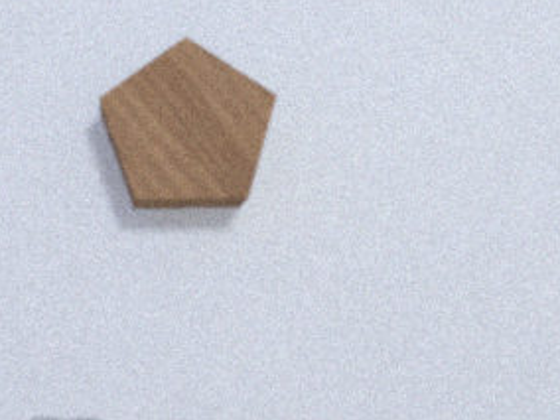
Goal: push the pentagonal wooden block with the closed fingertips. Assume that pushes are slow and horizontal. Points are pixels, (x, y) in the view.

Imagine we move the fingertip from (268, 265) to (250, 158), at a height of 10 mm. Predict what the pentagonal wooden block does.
It slides, and turns counterclockwise by about 20° (seen from above).
